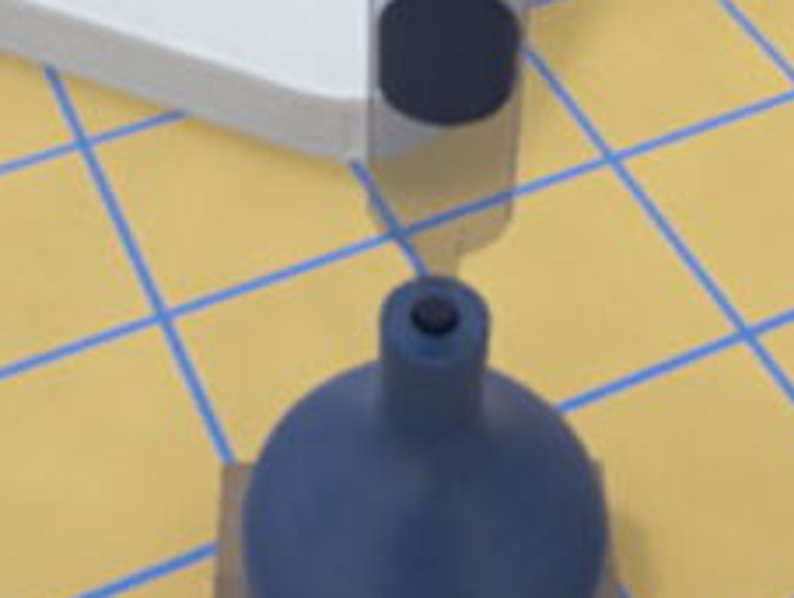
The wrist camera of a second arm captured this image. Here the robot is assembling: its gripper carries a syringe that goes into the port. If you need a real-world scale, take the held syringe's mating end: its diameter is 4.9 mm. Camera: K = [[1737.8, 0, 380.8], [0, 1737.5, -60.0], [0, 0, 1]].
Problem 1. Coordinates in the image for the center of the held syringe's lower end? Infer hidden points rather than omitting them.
(435,308)
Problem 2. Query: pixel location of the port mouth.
(435,316)
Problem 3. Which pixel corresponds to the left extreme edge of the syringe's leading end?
(415,307)
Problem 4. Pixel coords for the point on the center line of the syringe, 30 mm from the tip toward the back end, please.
(444,98)
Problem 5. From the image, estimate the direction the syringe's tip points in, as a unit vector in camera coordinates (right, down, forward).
[-0.01, 0.77, 0.63]
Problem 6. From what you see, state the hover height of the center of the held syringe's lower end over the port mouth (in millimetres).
3 mm
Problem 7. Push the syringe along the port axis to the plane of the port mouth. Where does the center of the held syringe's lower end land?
(434,327)
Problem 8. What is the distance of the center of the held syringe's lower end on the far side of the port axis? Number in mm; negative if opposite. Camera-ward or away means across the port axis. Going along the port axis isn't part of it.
-1
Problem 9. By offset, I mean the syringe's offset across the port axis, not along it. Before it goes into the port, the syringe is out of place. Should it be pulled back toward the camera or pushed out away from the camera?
Pushed out
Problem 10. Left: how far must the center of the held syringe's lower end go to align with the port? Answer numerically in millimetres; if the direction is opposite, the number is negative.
0
